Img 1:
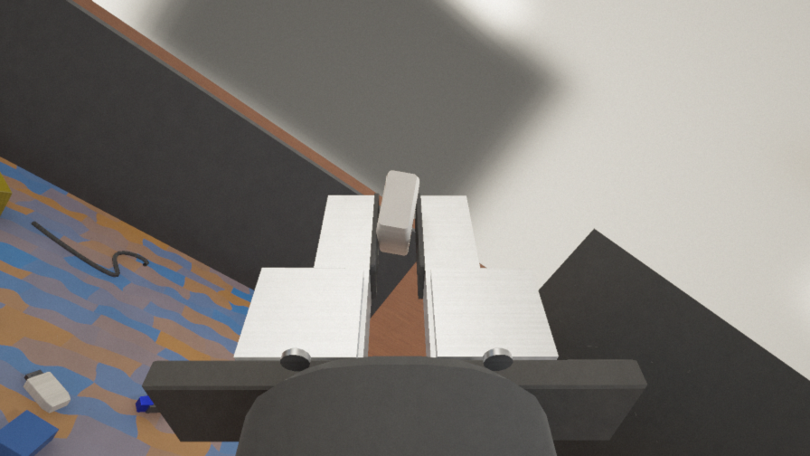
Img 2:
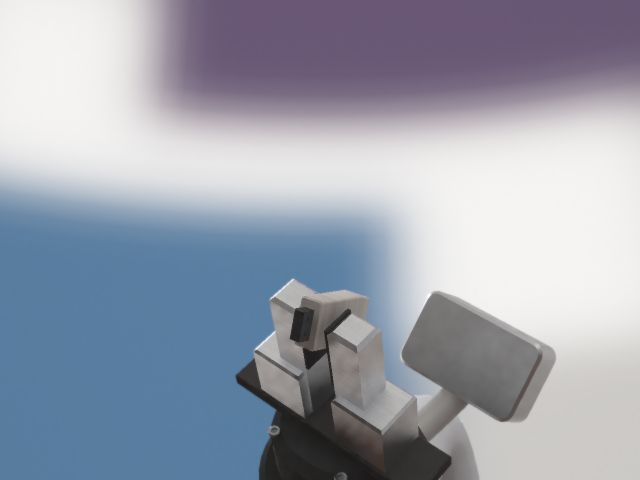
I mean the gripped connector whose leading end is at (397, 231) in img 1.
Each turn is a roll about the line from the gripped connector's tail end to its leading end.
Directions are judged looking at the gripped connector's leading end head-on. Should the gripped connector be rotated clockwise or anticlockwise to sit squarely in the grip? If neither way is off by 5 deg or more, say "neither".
Clockwise

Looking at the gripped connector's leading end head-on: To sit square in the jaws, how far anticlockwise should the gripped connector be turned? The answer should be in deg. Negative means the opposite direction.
-9.9

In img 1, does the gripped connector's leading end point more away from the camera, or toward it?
Away

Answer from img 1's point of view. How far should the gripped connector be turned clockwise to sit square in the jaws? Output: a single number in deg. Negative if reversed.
-9.9
